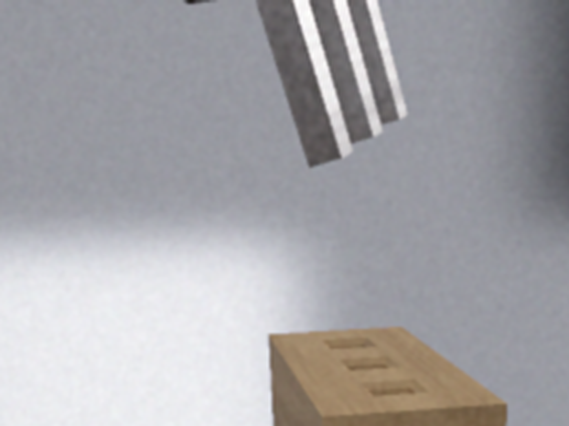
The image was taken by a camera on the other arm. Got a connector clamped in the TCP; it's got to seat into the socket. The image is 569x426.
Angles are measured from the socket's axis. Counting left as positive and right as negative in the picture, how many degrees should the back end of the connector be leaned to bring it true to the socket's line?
-17°
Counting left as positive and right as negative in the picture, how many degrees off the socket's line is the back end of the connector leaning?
17°
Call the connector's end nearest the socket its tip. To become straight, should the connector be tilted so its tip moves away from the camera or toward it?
It should be tilted so its tip moves toward the camera.
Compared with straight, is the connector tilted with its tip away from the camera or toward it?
It's tilted with its tip away from the camera.
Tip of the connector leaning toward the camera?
No
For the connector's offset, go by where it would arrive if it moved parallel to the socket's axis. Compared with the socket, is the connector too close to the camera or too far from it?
Too far
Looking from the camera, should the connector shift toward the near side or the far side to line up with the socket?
Near side
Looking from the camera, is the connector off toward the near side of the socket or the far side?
Far side
